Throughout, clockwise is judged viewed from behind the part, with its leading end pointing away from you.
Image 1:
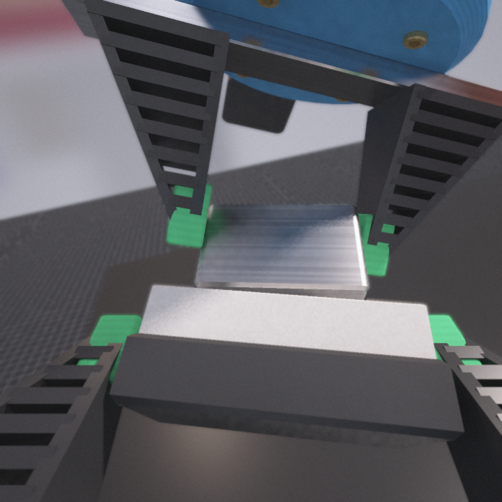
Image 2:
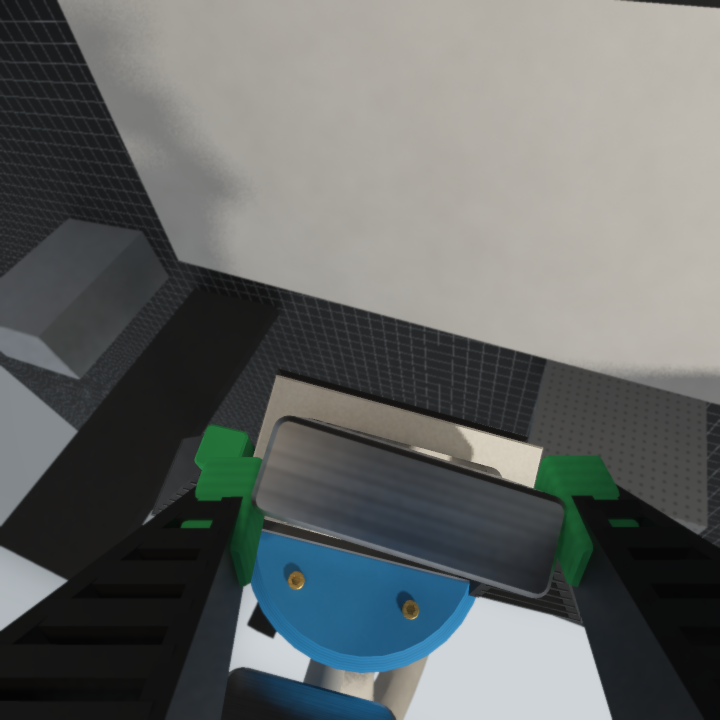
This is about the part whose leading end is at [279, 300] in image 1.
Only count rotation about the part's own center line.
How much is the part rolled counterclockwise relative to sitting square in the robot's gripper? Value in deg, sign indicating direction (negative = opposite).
-17
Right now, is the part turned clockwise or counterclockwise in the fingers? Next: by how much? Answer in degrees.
Clockwise, 17 deg
